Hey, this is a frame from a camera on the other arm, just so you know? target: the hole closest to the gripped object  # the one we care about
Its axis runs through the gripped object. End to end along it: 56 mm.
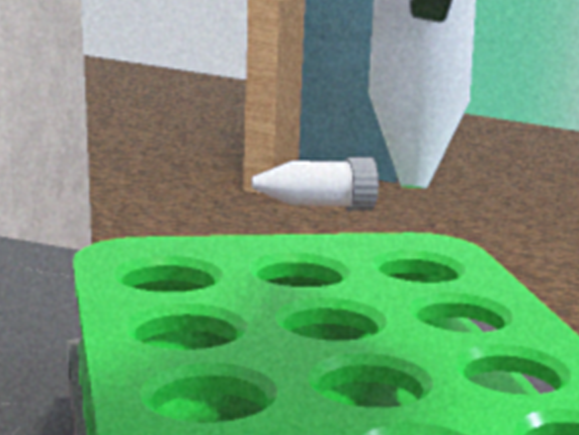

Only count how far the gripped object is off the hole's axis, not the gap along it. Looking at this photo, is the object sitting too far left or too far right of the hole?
It's sitting too far right.
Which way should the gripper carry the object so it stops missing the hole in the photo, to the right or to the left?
It should carry it to the left.
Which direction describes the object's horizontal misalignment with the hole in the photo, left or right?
Right
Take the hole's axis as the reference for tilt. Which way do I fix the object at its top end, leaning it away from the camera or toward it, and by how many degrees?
Toward the camera, 22°
